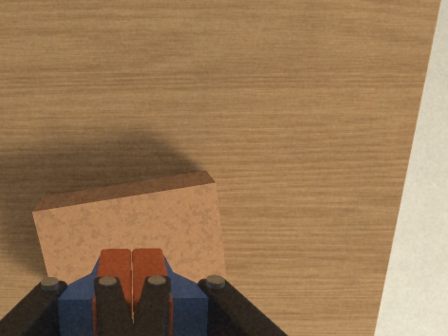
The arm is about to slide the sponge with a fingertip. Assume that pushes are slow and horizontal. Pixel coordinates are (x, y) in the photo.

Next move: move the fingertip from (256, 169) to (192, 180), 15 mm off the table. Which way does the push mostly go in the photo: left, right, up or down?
left

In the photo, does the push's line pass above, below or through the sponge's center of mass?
Above it

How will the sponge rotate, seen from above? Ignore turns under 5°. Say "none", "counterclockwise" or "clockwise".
counterclockwise
